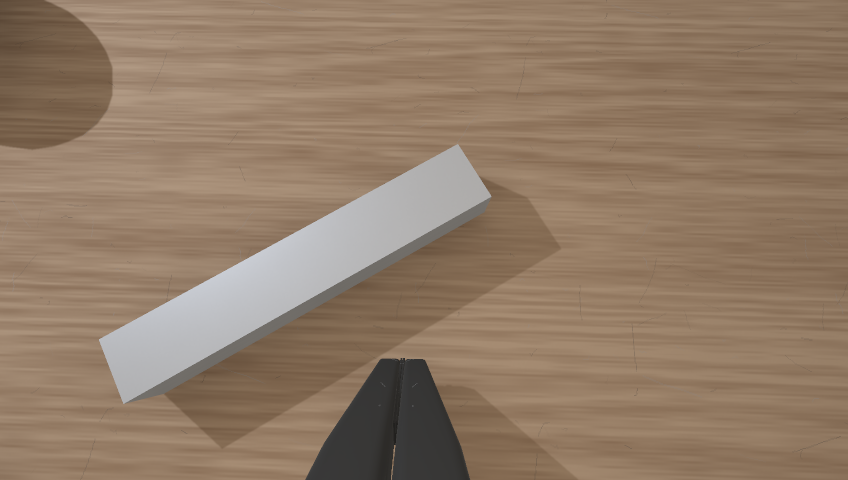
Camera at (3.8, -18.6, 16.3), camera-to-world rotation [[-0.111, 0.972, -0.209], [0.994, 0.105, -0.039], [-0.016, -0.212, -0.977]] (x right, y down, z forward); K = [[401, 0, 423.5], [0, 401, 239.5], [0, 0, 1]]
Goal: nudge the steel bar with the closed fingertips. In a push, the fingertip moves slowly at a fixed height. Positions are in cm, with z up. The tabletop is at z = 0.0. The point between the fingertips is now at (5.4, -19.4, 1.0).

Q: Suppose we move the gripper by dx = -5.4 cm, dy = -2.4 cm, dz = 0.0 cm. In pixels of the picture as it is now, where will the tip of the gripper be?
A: (358, 218)

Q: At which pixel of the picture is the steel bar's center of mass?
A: (309, 269)

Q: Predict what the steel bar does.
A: It slides, and turns counterclockwise by about 20° (seen from above).
